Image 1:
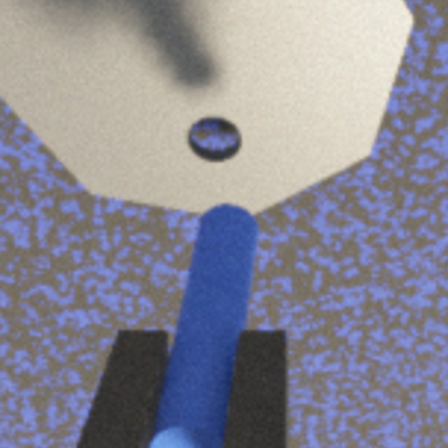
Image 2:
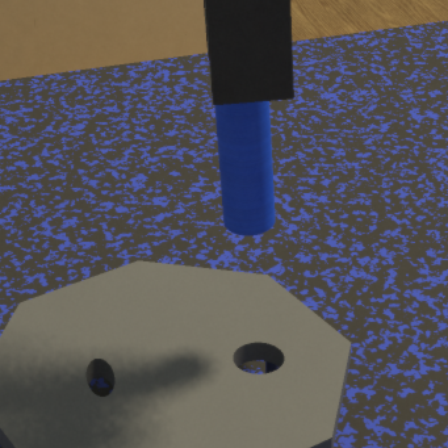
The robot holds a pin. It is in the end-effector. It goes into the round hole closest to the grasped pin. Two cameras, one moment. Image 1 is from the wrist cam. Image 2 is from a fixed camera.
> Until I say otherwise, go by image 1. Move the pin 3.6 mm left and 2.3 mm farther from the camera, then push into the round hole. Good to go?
No. Swing the pin's back end 4 deg right and 3 deg farther from the camera, pivoting on its tip. Then make that move, and slide it straight in.
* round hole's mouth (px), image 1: (214, 139)
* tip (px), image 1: (228, 228)
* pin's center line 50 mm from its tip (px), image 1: (196, 411)
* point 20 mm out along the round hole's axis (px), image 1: (211, 194)
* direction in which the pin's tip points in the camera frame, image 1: [-0.03, -0.61, 0.79]
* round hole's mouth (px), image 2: (258, 358)
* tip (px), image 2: (249, 220)
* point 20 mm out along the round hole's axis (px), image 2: (259, 284)
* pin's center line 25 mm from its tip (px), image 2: (243, 122)
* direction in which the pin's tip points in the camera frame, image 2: [0.07, 0.85, 0.52]
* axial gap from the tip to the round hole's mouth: 34.1 mm
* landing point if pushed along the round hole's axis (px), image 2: (249, 347)
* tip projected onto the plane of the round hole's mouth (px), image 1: (232, 131)

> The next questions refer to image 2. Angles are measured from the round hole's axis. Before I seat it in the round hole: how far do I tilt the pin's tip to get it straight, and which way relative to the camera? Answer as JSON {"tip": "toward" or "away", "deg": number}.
{"tip": "toward", "deg": 4}
